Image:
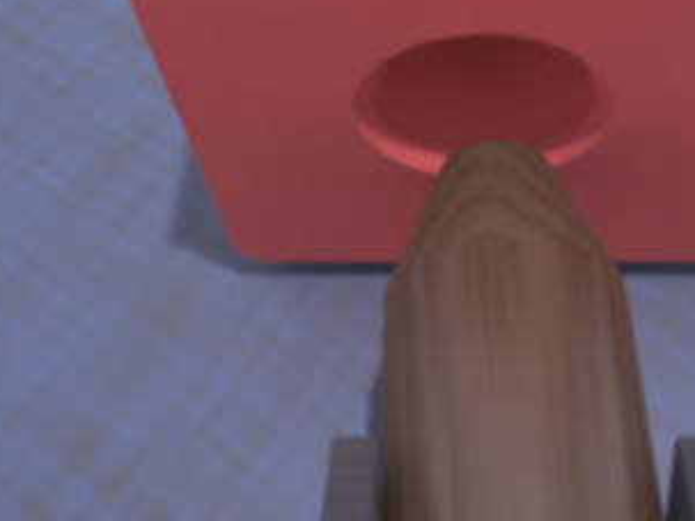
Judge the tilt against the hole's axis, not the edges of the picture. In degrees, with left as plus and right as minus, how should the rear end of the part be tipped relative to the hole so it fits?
+2°

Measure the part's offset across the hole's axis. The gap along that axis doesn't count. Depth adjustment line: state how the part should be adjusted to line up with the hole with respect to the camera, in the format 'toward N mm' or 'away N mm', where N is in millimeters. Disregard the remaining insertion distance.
toward 8.4 mm

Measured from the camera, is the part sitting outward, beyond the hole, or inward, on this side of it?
Outward

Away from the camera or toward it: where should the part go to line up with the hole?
Toward it

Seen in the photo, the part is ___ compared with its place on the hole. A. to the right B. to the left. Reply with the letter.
A
